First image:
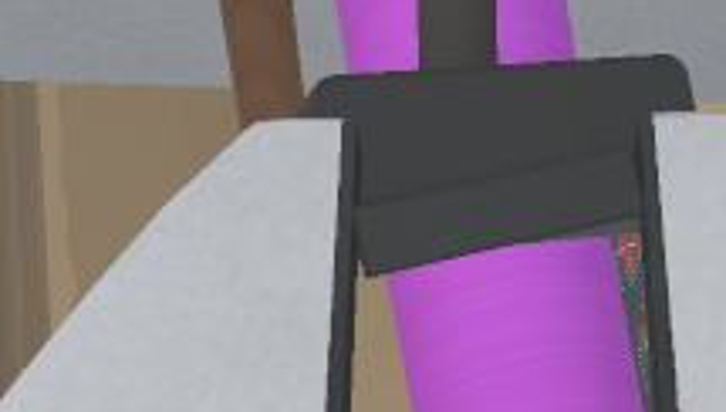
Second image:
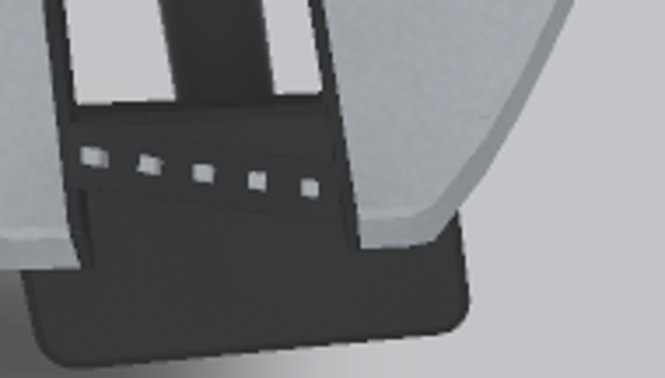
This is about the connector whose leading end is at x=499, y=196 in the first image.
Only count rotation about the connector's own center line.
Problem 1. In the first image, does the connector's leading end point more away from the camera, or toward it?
away

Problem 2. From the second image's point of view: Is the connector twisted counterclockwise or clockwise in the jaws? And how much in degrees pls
clockwise, 12°

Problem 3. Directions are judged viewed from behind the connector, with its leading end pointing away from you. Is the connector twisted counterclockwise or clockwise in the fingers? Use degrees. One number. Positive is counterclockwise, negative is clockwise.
12

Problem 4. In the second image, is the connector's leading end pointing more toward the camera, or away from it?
toward
